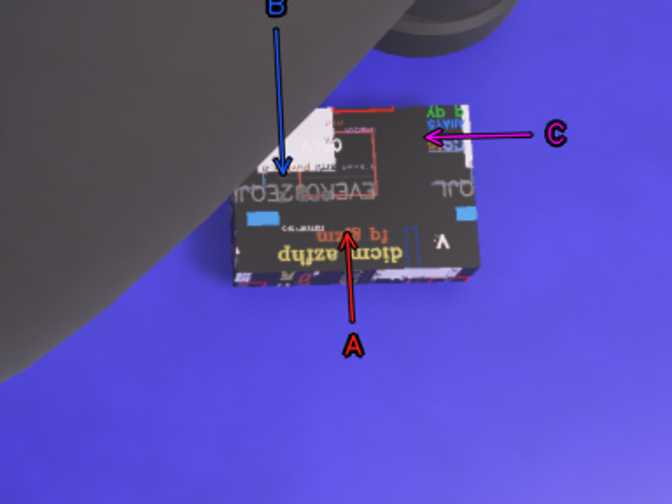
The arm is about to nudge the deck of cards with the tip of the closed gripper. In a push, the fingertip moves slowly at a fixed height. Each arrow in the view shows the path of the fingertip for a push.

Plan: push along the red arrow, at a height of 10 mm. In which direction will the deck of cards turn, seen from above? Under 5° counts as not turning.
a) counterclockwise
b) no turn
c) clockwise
b
